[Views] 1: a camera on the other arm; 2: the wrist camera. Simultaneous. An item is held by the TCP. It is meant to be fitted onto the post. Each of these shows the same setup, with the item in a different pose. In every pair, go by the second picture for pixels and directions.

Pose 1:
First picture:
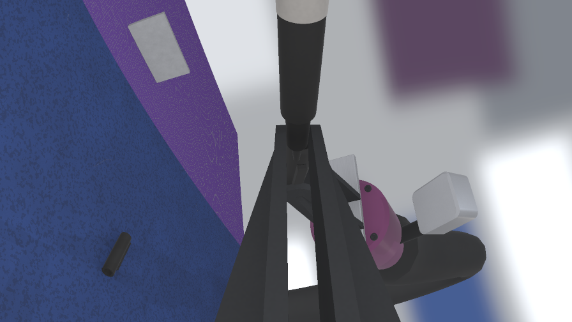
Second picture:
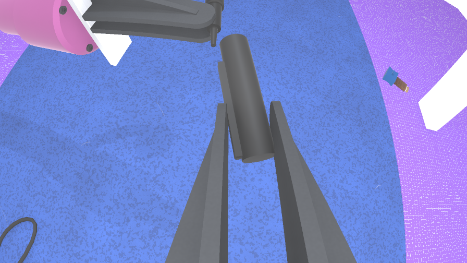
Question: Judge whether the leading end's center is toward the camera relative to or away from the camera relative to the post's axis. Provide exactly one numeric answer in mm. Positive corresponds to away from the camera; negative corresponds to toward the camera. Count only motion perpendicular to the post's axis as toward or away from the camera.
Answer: -3.0
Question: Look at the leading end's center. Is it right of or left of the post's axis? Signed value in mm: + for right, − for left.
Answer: +8.8
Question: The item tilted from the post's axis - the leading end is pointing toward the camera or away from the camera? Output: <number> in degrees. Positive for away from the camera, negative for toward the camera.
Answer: -3
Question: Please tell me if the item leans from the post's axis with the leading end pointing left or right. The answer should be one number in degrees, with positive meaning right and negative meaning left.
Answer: -9
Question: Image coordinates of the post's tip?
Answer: (213, 45)
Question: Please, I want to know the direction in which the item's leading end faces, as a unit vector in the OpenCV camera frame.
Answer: [-0.18, -0.93, 0.31]
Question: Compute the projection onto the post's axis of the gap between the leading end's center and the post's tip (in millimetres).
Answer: 1.1

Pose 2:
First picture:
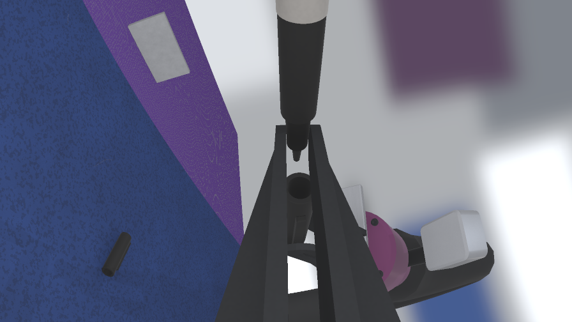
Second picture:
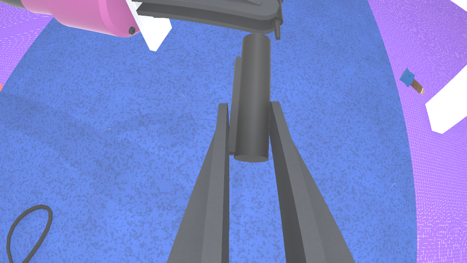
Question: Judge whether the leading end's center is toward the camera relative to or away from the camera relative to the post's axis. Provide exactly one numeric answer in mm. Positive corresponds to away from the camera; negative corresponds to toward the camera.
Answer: -2.1
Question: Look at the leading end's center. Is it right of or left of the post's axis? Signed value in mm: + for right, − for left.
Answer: -9.4
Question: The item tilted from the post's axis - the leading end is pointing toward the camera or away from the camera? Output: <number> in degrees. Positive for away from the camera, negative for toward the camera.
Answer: -2
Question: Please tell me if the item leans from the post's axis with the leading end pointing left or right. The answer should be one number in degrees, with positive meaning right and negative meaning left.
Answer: +3
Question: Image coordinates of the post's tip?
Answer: (278, 38)
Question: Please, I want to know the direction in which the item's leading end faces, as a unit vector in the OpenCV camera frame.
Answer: [0.08, -0.95, 0.31]
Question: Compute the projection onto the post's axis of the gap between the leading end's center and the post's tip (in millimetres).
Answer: 3.0

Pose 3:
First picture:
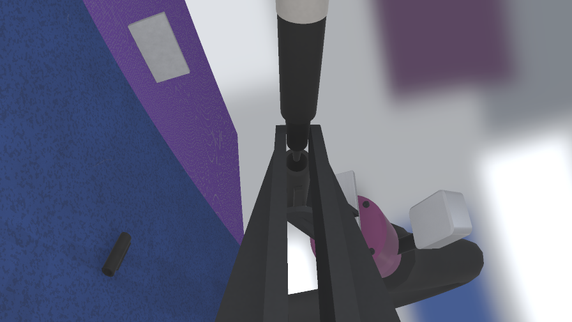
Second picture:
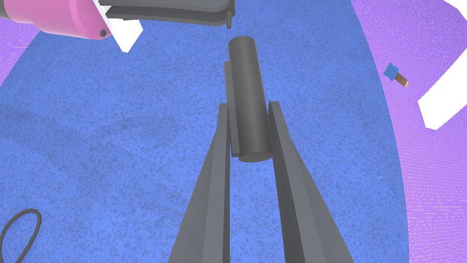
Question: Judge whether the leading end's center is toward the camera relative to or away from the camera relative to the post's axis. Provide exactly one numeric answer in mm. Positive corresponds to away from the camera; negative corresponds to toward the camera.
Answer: -0.5
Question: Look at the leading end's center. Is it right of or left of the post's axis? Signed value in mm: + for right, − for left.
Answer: +5.4
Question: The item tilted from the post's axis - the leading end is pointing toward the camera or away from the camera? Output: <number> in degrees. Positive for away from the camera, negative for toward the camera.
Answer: 0
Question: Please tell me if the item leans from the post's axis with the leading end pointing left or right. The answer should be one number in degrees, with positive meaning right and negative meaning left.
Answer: -3
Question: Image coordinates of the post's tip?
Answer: (228, 27)
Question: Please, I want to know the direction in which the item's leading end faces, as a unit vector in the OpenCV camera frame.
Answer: [-0.09, -0.92, 0.38]
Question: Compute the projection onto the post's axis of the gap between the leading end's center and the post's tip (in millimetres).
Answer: 11.7

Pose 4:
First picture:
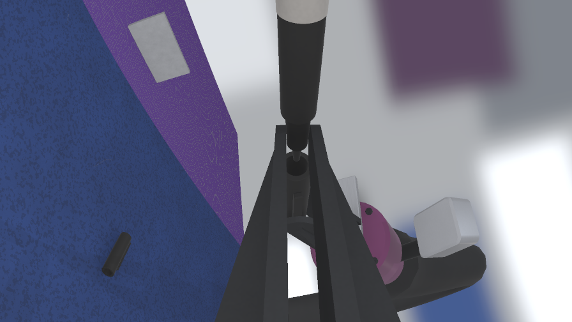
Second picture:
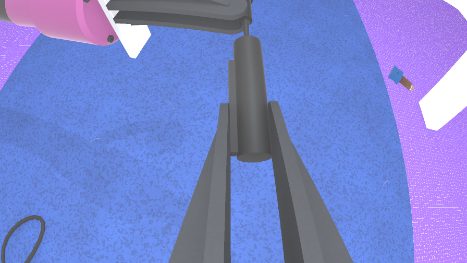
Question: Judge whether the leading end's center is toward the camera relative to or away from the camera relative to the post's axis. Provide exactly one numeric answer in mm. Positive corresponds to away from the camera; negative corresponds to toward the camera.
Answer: +0.1
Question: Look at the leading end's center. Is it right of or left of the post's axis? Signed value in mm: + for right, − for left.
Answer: 0.0
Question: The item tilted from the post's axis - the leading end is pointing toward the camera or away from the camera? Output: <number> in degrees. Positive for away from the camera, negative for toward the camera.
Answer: 0
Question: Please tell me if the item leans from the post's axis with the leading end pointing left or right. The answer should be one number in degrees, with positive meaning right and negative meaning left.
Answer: 0
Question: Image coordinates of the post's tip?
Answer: (246, 36)
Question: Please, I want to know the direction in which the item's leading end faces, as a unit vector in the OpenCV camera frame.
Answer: [-0.03, -0.93, 0.38]
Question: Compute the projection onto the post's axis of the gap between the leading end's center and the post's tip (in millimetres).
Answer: 4.6

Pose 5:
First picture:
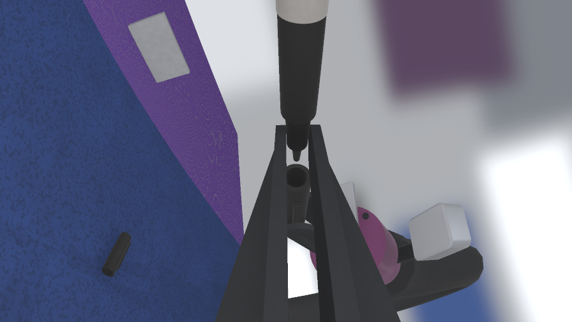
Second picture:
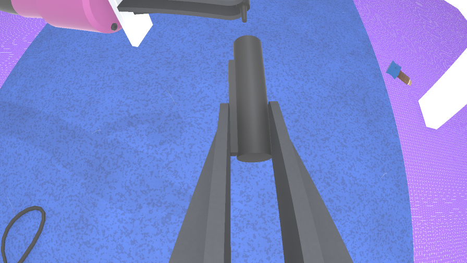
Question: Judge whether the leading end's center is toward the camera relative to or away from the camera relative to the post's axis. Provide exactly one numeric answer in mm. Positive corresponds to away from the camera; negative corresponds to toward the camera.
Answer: -0.2
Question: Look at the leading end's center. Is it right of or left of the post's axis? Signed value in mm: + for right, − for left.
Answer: +0.5
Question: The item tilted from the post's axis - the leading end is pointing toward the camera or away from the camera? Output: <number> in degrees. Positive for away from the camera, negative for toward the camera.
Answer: 0
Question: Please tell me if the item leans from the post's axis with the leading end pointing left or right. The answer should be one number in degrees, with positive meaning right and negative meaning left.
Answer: 0
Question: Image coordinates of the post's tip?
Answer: (244, 21)
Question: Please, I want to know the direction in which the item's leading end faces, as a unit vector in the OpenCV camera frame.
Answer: [-0.02, -0.93, 0.37]
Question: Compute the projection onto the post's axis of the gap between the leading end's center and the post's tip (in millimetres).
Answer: 15.2

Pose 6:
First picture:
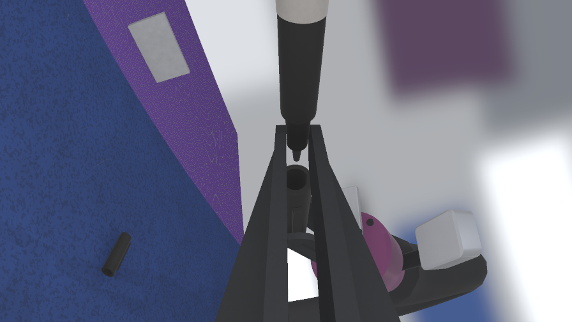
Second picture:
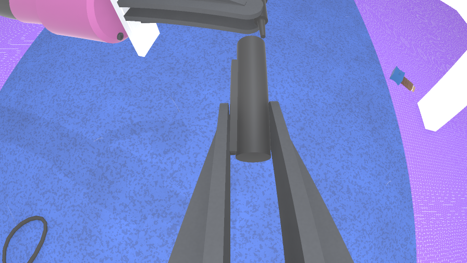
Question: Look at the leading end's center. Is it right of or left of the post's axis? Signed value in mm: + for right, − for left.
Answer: -5.7
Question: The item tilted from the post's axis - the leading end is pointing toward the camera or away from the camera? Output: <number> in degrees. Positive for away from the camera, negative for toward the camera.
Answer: +1
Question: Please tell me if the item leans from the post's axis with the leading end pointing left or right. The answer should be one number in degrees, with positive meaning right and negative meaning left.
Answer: +2
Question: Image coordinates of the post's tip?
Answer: (263, 36)
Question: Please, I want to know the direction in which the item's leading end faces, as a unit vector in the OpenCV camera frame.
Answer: [0.02, -0.92, 0.38]
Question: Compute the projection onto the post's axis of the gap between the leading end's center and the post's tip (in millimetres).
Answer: 4.3
